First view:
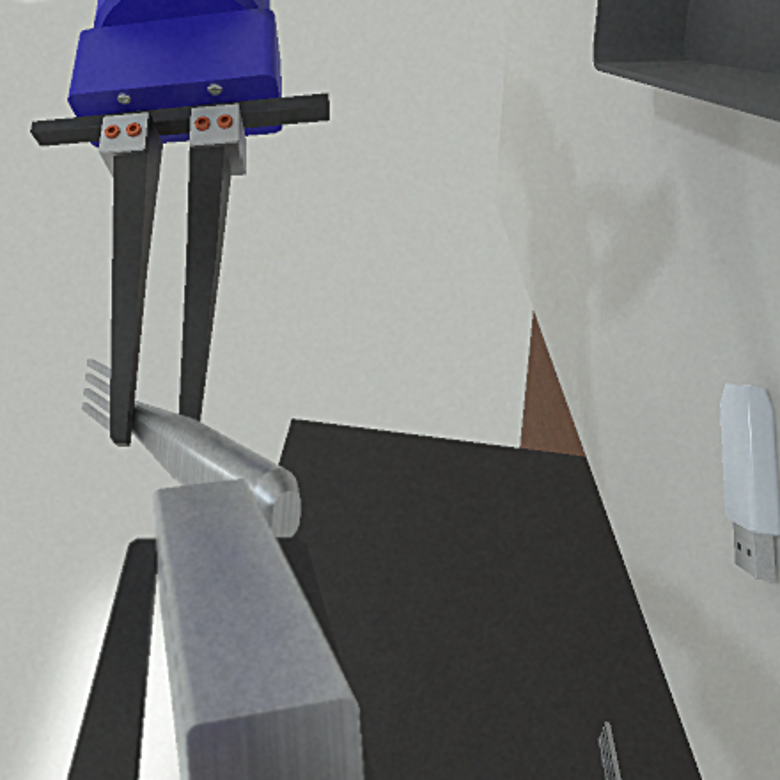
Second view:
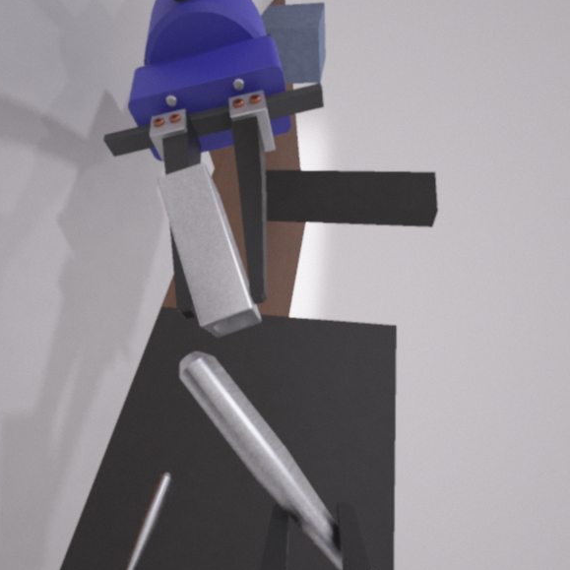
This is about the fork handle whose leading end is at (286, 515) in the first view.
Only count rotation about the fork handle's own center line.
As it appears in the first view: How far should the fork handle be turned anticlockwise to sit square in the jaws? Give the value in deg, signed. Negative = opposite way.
+11

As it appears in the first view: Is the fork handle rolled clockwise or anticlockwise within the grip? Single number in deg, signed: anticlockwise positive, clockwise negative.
-11

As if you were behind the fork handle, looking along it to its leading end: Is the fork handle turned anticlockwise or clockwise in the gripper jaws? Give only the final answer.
anticlockwise

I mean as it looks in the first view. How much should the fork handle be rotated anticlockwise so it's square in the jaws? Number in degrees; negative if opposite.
+11
